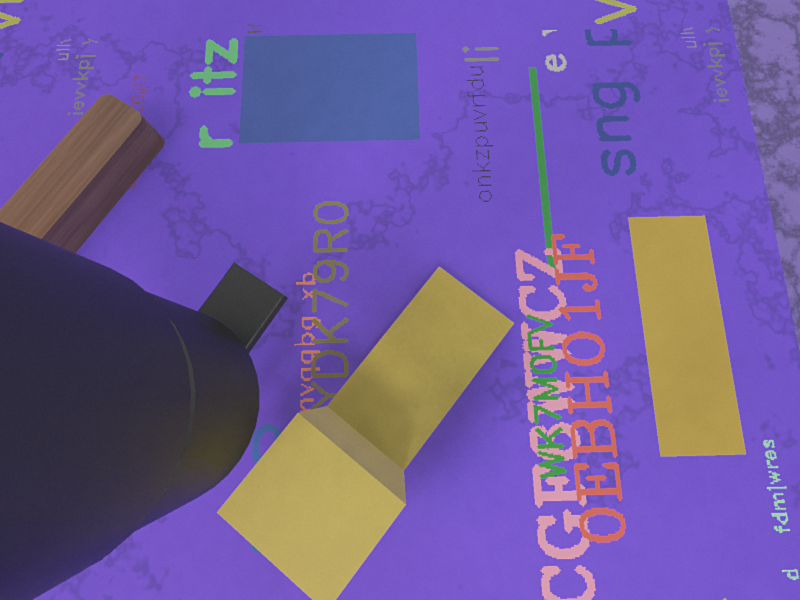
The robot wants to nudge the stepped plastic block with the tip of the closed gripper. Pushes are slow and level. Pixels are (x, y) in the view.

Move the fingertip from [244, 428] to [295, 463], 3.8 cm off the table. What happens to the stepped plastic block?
It slides, and turns counterclockwise by about 5° (seen from above).
